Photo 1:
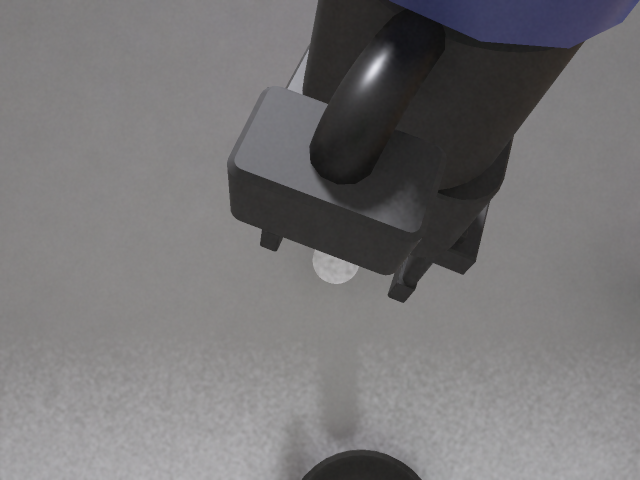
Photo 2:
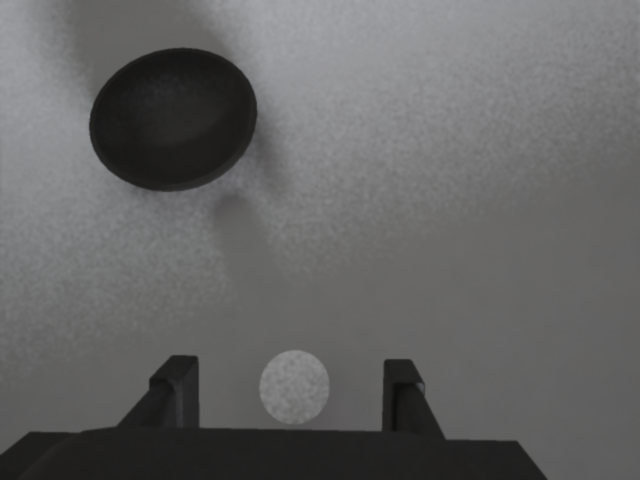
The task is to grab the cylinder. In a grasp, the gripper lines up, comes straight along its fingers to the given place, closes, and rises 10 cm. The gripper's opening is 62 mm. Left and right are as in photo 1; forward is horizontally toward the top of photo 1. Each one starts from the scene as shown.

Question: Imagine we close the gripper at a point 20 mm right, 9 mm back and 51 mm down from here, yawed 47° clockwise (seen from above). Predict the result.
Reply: A finger catches its edge, and pushes it aside.

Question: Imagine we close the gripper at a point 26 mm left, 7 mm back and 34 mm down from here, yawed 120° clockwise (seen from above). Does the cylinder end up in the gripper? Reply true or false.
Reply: false

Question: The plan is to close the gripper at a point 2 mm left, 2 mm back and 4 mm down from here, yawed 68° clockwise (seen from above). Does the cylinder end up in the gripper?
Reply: No

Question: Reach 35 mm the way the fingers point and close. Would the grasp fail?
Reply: No.

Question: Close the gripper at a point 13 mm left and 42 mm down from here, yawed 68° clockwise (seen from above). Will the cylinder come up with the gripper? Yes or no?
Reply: Yes

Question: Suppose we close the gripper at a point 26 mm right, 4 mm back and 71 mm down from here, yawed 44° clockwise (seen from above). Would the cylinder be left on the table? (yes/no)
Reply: yes

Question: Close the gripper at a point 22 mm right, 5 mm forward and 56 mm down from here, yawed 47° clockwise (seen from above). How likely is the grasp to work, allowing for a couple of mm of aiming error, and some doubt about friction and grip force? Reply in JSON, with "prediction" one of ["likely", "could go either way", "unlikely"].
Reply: {"prediction": "unlikely"}

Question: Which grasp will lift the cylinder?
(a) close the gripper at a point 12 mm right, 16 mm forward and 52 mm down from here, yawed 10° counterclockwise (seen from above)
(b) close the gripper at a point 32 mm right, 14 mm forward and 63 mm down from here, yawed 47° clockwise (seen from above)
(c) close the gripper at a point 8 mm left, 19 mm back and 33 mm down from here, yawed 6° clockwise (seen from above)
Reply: (c)

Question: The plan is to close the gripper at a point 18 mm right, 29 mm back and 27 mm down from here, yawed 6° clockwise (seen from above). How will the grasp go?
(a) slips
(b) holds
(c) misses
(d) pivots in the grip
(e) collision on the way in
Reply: e

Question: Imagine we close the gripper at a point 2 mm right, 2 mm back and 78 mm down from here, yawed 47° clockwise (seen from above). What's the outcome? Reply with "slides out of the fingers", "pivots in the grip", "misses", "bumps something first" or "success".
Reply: bumps something first
